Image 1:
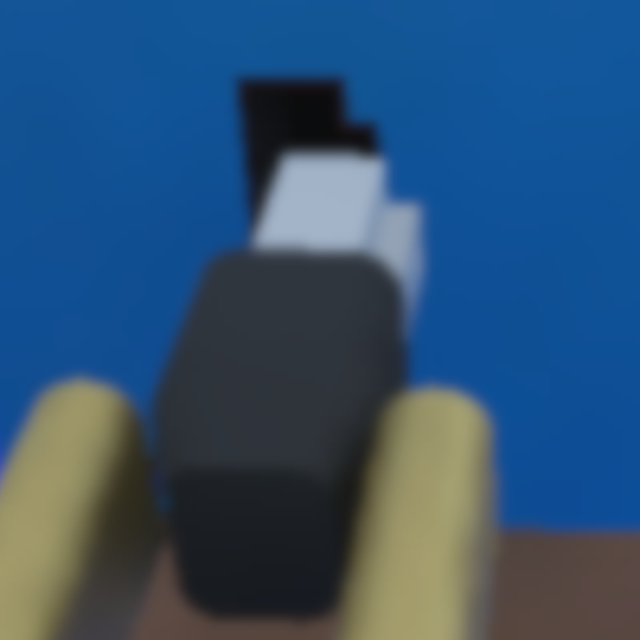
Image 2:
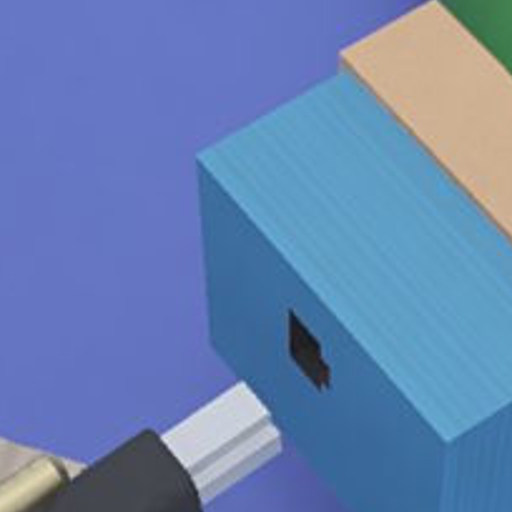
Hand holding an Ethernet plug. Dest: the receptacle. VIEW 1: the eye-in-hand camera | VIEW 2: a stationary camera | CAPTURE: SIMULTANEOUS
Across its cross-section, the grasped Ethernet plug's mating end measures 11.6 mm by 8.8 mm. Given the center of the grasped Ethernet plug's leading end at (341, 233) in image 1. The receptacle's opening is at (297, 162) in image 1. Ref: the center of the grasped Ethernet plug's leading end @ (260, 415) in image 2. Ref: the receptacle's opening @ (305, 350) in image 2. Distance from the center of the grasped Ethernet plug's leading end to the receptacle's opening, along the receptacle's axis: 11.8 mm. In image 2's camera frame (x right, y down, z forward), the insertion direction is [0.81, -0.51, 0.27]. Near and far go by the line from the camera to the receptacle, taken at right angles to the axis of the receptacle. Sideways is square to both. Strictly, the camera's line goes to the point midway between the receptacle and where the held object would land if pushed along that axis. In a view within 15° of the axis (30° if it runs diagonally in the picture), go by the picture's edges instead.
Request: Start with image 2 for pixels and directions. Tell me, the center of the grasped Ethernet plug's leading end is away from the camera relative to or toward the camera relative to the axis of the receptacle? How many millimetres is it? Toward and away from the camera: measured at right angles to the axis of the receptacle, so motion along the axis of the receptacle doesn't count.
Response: 2.0 mm toward
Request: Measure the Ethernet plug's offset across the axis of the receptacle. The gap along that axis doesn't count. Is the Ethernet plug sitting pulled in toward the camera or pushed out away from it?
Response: Pulled in toward the camera, 2.0 mm.
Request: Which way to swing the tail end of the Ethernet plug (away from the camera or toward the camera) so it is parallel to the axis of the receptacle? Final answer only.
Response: Toward
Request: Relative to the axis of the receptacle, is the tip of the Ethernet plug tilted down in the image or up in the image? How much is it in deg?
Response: 3° up
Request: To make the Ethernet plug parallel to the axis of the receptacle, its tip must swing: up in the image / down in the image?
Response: Down
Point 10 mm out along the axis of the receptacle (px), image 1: (272, 214)
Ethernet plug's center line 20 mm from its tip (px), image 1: (297, 392)
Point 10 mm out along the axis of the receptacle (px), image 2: (250, 383)
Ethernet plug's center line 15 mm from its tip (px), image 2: (177, 472)
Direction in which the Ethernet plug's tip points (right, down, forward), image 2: [0.80, -0.56, 0.20]
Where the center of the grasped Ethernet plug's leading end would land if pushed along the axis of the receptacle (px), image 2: (325, 375)
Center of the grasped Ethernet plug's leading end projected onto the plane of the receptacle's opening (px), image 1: (365, 169)
